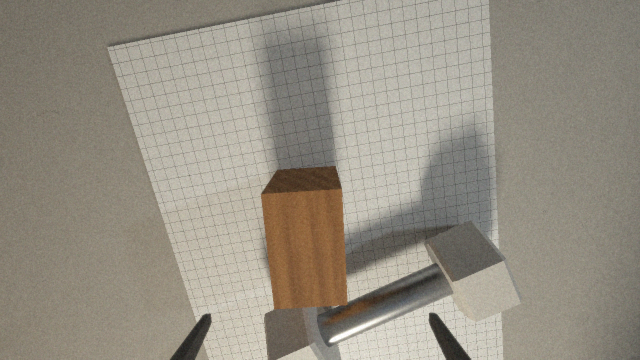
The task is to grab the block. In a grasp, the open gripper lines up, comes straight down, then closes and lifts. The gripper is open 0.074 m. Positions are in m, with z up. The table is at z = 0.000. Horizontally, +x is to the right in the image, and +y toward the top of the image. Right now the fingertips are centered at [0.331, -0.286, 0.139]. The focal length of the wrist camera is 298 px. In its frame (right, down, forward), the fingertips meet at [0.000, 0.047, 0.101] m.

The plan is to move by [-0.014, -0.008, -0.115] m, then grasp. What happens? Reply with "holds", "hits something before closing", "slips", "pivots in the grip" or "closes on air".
holds

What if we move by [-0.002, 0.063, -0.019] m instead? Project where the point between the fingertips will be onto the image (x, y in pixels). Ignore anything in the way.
[314, 124]

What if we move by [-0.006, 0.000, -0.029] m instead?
[305, 271]

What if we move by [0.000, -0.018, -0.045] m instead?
[319, 285]
